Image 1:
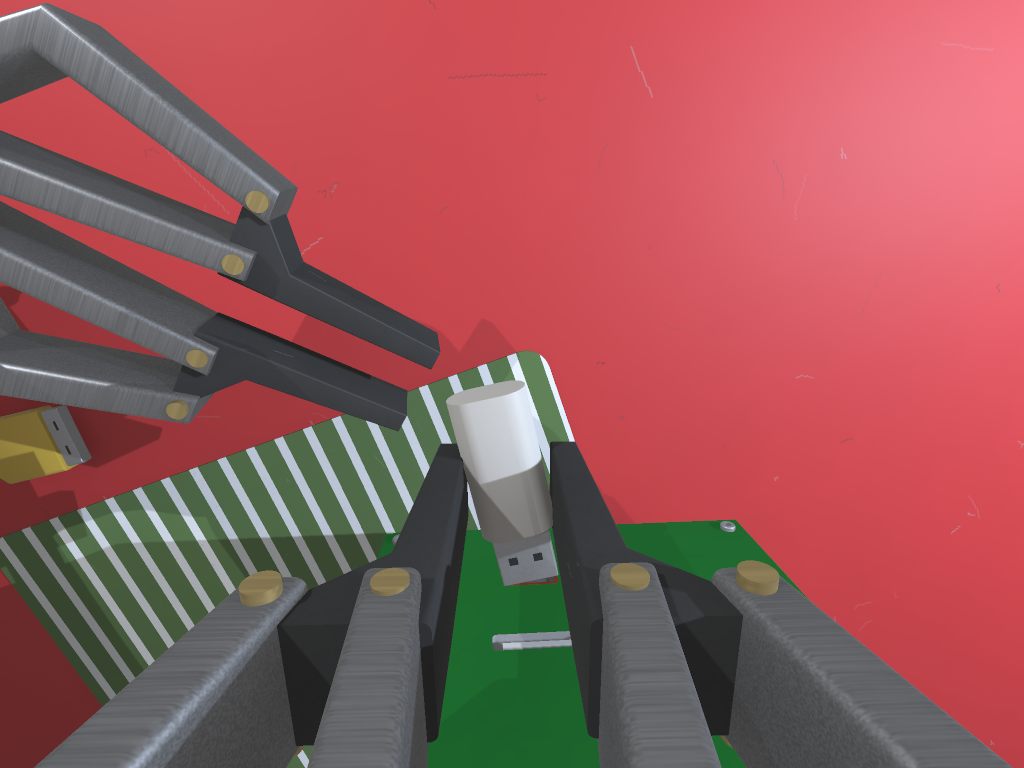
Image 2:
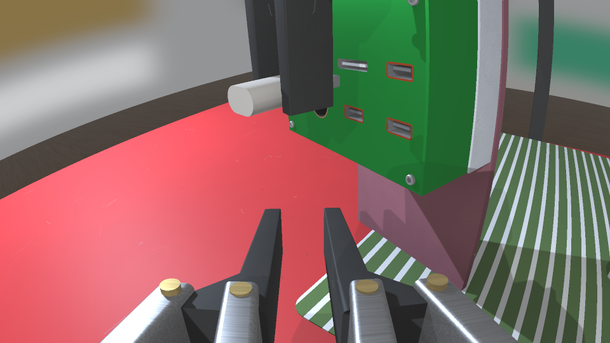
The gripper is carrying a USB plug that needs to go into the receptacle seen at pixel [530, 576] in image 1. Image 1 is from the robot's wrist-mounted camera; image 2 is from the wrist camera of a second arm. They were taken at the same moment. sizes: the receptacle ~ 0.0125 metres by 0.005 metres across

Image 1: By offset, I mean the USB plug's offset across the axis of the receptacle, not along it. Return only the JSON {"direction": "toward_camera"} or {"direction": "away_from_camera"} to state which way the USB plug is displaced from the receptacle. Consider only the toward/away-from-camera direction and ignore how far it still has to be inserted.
{"direction": "toward_camera"}
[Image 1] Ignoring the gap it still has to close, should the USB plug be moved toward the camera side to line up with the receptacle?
No
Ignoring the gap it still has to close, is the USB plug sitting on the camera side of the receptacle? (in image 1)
Yes
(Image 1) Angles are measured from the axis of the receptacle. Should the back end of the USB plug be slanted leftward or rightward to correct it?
It should be slanted rightward.
